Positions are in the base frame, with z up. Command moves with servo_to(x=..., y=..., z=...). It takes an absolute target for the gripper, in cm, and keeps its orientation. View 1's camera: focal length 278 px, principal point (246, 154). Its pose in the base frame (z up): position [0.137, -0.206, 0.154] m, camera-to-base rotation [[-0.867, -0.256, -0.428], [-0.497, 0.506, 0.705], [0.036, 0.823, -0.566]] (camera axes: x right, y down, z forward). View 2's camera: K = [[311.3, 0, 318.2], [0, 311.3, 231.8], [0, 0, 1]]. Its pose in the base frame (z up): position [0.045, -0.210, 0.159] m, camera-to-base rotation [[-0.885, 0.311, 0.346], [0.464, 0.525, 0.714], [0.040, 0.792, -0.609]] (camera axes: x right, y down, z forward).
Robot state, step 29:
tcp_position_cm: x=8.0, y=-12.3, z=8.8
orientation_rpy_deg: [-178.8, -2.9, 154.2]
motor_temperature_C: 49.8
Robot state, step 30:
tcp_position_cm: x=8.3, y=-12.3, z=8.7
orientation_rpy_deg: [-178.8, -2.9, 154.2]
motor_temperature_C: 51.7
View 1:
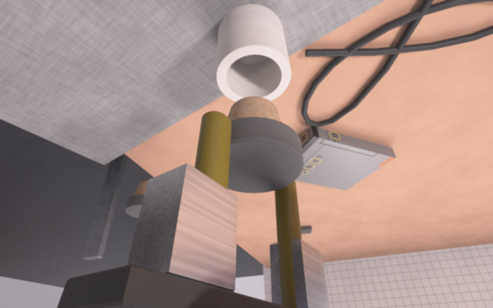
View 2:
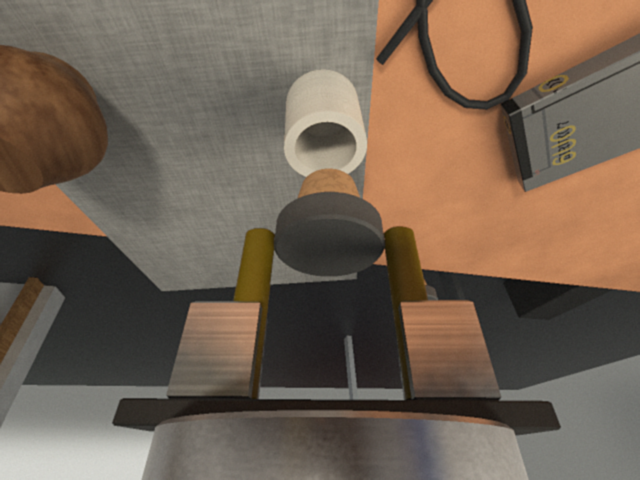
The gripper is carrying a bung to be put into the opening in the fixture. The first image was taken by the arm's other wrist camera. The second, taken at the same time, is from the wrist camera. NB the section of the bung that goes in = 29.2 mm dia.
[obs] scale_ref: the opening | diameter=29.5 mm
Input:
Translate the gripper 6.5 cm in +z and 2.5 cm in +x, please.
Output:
servo_to(x=10.8, y=-12.3, z=15.2)

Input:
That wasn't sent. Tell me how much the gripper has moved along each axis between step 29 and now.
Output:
x=0.3, y=0.0, z=-0.1

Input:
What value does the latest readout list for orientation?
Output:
[-178.8, -2.9, 154.2]

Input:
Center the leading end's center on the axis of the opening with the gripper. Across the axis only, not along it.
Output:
servo_to(x=8.2, y=-12.4, z=8.7)
